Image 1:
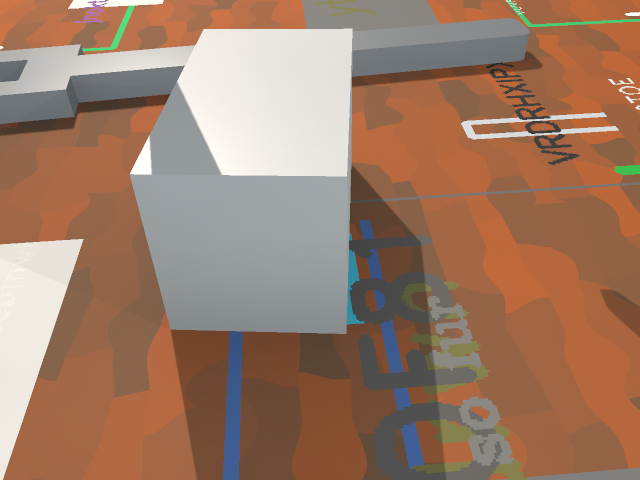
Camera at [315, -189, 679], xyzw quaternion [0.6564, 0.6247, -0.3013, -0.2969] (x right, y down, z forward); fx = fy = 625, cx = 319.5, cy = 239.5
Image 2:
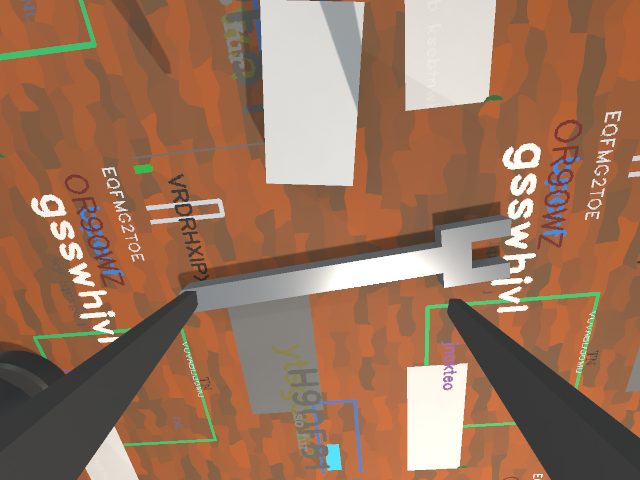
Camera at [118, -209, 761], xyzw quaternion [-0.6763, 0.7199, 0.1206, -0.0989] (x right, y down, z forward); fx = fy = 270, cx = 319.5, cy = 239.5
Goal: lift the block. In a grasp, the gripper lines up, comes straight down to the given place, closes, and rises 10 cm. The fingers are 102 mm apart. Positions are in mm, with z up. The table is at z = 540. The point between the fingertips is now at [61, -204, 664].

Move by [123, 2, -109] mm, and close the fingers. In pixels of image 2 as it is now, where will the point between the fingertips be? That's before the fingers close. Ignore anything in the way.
[309, 46]

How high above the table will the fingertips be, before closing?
15 mm

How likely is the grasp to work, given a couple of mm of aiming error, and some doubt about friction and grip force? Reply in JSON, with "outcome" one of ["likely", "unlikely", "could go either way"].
{"outcome": "likely"}

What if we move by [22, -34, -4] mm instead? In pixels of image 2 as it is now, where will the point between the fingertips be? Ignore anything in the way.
[406, 243]

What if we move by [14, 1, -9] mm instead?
[318, 261]

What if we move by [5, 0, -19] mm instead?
[321, 270]

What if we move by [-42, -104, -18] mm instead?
[535, 346]

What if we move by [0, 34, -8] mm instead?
[244, 295]

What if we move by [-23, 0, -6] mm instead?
[325, 339]

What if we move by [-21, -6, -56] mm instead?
[334, 283]

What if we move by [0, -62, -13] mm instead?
[462, 279]
